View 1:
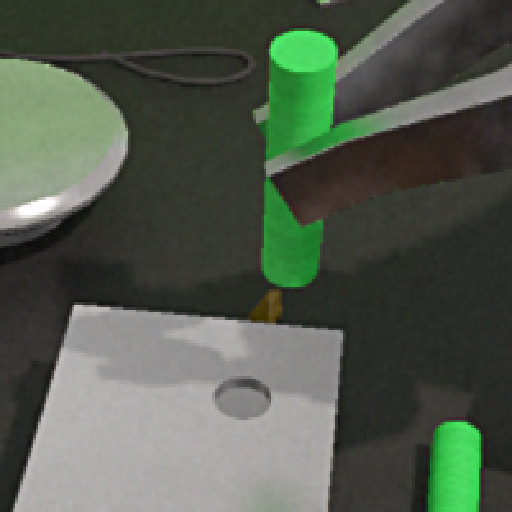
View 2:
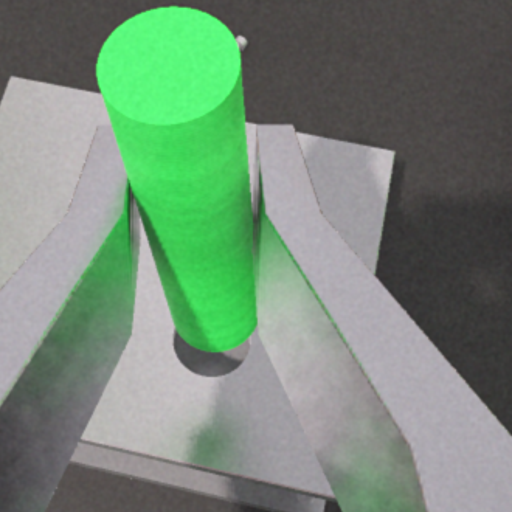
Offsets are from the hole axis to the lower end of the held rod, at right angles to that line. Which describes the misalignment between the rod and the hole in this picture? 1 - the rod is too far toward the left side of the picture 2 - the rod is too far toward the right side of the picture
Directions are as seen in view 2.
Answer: 2

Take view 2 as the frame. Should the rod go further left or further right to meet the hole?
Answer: left

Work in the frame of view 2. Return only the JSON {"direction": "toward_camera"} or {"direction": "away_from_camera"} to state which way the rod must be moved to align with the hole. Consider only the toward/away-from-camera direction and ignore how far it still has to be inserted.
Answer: {"direction": "away_from_camera"}

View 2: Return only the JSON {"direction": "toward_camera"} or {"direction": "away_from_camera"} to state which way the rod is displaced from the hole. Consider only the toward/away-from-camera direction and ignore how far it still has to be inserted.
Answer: {"direction": "toward_camera"}

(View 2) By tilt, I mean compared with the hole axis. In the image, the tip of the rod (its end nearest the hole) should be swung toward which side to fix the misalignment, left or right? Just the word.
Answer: left

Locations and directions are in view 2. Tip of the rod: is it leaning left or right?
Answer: Right.
